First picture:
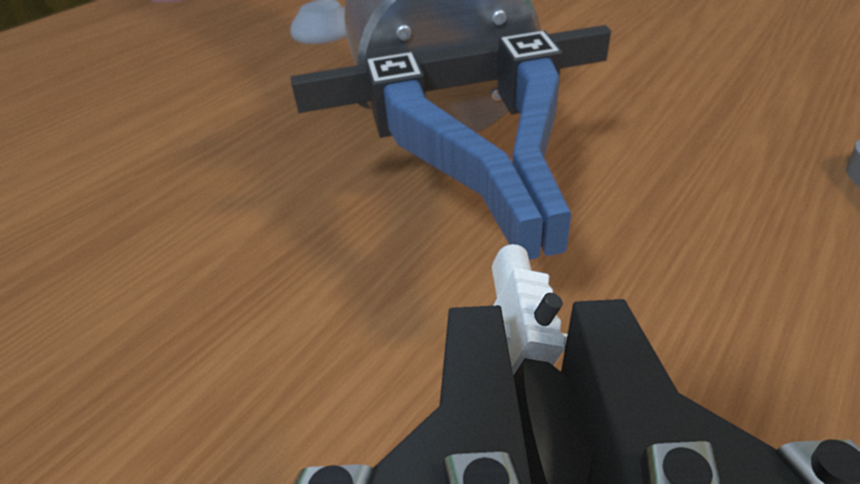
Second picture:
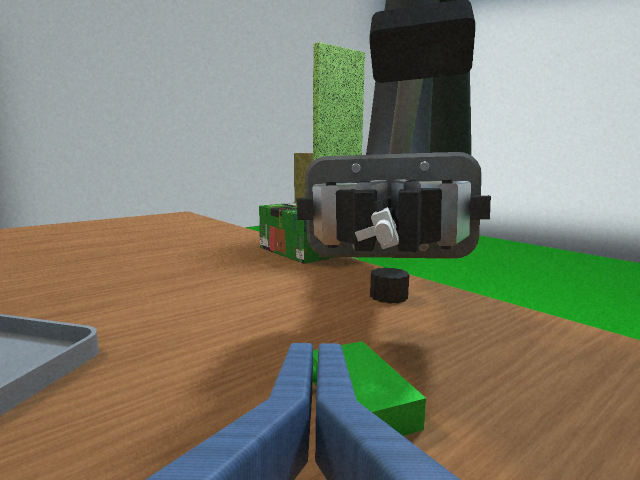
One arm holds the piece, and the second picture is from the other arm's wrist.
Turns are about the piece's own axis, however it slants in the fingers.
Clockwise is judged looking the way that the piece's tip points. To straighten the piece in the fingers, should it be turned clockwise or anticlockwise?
anticlockwise
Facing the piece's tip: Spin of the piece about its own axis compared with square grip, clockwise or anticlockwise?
anticlockwise
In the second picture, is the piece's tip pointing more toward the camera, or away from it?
toward
